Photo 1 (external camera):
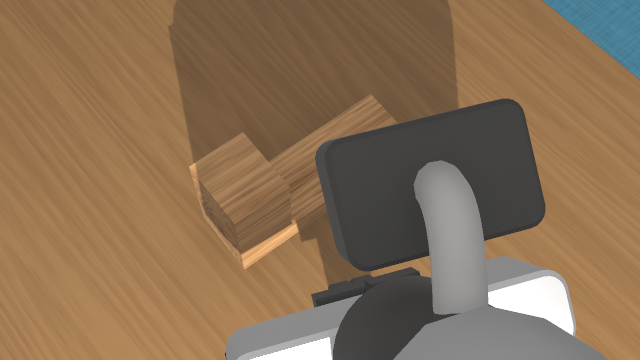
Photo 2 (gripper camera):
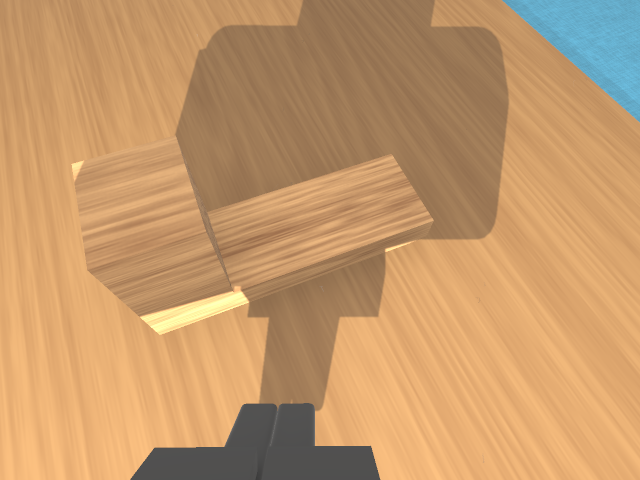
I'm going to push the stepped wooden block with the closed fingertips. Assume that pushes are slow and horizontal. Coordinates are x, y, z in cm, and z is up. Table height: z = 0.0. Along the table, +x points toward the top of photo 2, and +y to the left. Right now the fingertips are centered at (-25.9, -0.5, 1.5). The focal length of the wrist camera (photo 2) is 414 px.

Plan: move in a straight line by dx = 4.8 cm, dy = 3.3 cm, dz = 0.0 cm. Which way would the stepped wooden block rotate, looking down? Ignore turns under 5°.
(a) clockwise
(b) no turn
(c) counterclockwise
a
